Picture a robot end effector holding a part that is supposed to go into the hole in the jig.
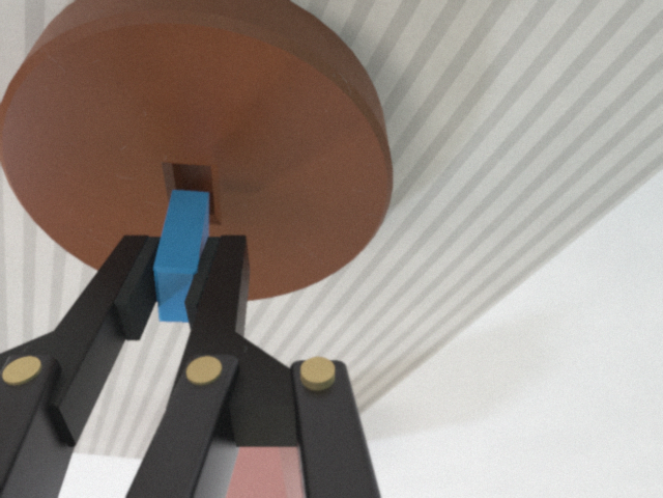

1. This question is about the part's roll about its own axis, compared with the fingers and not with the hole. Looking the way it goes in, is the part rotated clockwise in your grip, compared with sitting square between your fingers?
Yes
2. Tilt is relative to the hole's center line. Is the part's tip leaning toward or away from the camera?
It's leaning away from the camera.
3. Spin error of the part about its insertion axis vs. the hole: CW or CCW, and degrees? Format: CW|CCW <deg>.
CW 3
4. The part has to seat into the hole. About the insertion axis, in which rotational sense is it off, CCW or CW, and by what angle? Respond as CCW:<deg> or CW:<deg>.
CW:3
